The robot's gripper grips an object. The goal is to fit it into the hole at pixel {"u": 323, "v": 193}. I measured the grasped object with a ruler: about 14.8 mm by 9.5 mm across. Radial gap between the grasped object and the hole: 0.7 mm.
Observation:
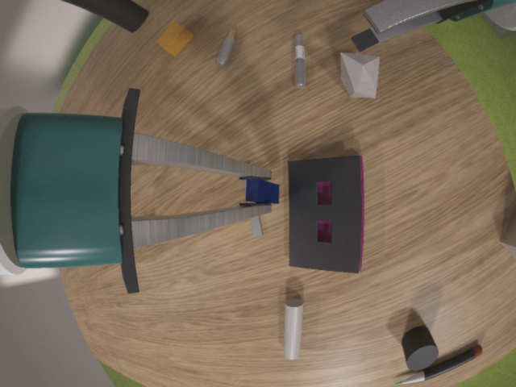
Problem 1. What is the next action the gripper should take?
Tilt the object's rear end 5° down in the image, pivoting on its tip. Shift the object 0.9 mm up in the image and 37.1 mm towards the camera. Then slide it straight in.
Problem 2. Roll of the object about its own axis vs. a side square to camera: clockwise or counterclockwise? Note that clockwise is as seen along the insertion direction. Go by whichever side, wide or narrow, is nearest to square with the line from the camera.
counterclockwise
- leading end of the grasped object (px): (273, 194)
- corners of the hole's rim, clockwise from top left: (316, 182), (330, 182), (331, 203), (317, 203)
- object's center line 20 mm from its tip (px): (260, 191)
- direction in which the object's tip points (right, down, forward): [0.53, 0.09, 0.84]
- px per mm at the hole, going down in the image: 1.3
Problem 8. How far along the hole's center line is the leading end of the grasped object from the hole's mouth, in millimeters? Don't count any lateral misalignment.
Can't tell exactly when looking along the axis: about 4 to 21 mm. A side view would help.
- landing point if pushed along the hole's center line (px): (280, 194)
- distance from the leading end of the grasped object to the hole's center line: 37.1 mm
